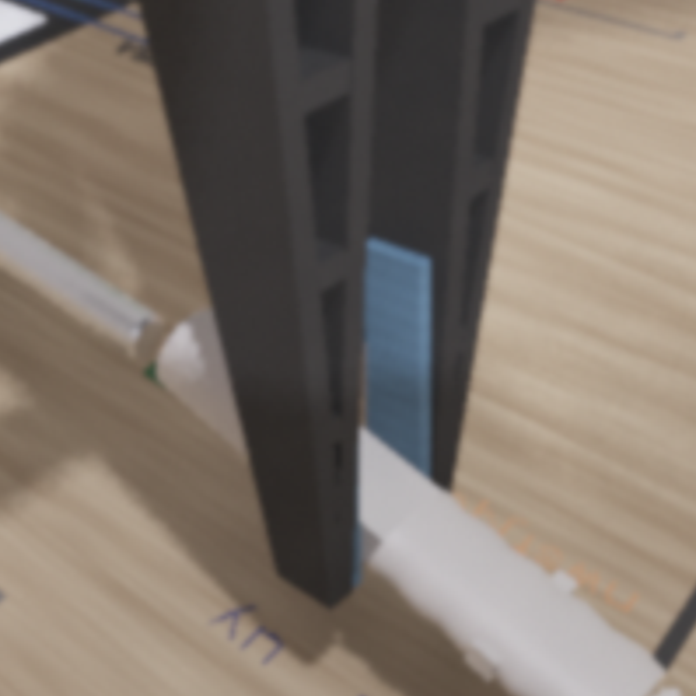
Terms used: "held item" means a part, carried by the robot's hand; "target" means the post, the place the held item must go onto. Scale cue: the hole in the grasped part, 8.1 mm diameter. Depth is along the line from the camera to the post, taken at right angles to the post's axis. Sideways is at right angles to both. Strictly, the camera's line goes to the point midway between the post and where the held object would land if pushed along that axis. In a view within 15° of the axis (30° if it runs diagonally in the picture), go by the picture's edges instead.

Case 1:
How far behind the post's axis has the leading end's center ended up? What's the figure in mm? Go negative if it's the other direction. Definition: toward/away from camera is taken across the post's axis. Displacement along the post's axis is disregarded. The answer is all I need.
-3
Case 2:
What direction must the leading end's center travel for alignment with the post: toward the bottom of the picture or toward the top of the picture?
down
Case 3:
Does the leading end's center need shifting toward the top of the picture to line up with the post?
no
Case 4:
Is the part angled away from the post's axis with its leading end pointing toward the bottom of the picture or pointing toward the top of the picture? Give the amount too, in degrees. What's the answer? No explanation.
6 degrees up
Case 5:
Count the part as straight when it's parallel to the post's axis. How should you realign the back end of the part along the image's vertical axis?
Tilt it up
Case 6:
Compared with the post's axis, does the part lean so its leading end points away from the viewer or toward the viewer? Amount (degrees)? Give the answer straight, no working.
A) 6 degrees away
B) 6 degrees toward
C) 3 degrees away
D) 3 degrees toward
B
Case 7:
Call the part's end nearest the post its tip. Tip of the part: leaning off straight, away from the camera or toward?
Toward
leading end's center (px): x=188, y=345
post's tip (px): x=149, y=339
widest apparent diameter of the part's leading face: 92 px
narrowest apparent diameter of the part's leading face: 40 px
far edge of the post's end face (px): x=159, y=346
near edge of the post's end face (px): x=139, y=333
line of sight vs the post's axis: 57 degrees
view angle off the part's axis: 65 degrees
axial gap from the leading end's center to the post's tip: 8 mm
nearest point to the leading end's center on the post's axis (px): x=188, y=366
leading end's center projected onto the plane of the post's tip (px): x=148, y=319
